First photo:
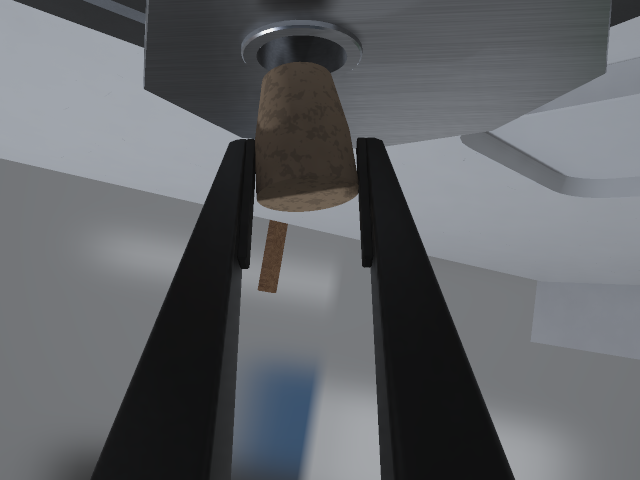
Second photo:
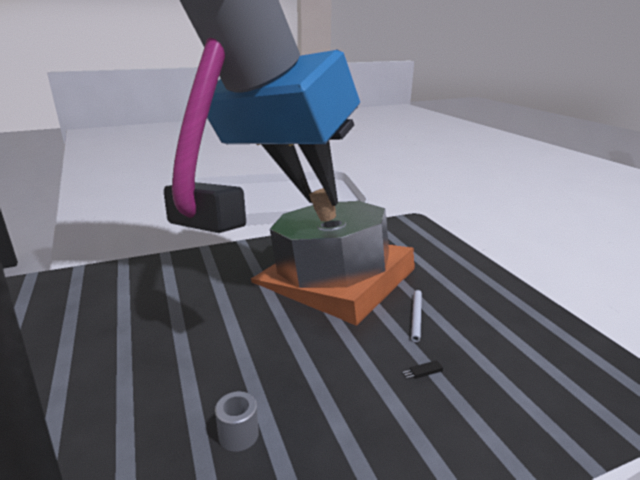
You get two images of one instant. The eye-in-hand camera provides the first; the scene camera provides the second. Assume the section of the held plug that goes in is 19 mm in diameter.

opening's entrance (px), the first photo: [301, 58]
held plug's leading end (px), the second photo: [328, 217]
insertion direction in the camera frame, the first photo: [-0.01, -0.99, 0.13]
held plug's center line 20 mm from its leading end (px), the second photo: [321, 197]
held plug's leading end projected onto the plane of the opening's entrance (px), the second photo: [329, 225]

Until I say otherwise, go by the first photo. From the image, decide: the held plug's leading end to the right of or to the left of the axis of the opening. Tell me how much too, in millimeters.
left, 1 mm
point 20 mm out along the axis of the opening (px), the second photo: [328, 202]

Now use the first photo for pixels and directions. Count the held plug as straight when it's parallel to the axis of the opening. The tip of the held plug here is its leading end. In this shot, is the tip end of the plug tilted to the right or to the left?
It's tilted to the left.

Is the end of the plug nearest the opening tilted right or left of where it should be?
left
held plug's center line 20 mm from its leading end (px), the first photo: [306, 172]
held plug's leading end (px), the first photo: [297, 82]
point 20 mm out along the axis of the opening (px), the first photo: [302, 147]

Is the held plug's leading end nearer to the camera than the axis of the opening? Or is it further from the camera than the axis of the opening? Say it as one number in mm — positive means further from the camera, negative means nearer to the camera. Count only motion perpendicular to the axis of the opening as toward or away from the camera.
-5

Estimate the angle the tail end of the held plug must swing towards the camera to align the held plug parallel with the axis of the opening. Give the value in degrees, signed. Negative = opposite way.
-8
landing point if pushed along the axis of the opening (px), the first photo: [297, 47]
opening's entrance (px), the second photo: [331, 224]

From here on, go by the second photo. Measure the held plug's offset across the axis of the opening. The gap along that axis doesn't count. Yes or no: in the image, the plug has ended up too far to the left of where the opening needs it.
Yes

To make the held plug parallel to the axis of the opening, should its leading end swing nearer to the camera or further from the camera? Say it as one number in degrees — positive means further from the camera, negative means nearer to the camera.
-2

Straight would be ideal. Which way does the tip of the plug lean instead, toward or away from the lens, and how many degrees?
Away from the lens, 2°

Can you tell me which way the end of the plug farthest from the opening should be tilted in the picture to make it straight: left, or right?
Right

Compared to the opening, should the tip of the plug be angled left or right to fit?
Left.
